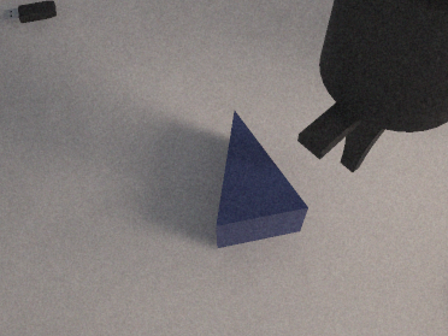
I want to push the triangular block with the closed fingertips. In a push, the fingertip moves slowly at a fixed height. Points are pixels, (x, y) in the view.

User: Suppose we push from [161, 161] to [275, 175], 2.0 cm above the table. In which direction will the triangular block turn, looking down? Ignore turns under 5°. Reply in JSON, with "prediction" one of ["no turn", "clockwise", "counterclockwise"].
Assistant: {"prediction": "clockwise"}
